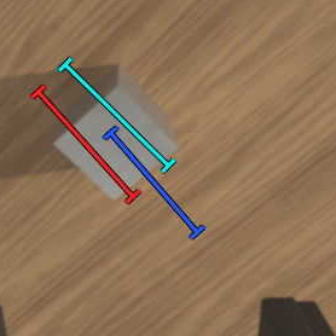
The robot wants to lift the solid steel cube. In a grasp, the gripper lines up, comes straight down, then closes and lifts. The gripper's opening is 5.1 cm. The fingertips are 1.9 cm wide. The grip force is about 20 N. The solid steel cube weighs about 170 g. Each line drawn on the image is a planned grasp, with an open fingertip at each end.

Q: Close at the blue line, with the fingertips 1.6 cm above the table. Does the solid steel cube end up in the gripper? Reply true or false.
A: false
